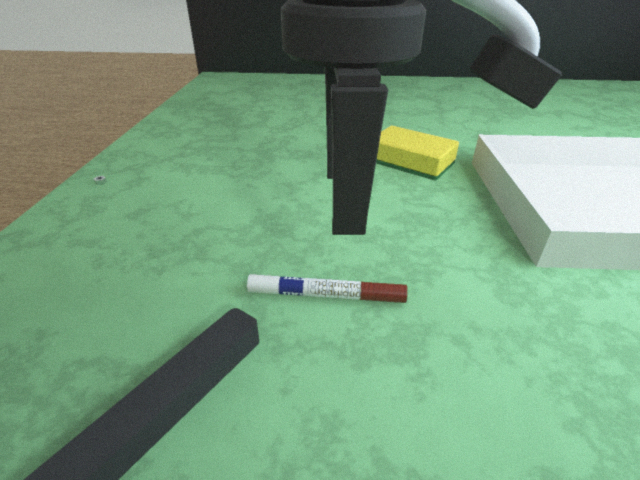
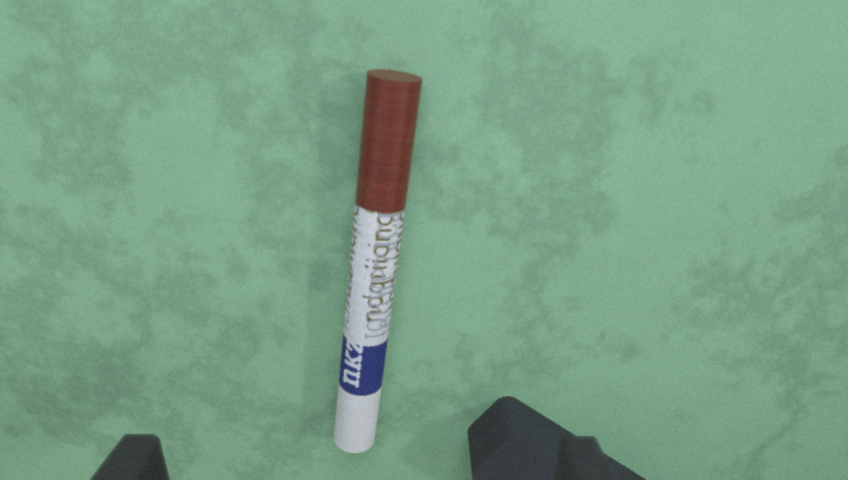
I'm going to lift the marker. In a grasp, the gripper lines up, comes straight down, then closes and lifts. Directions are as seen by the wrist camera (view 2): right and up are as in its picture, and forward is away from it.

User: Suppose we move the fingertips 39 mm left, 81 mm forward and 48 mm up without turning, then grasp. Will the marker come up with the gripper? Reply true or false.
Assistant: false

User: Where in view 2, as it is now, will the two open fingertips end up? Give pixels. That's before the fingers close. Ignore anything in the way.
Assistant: [155, 230] and [379, 232]
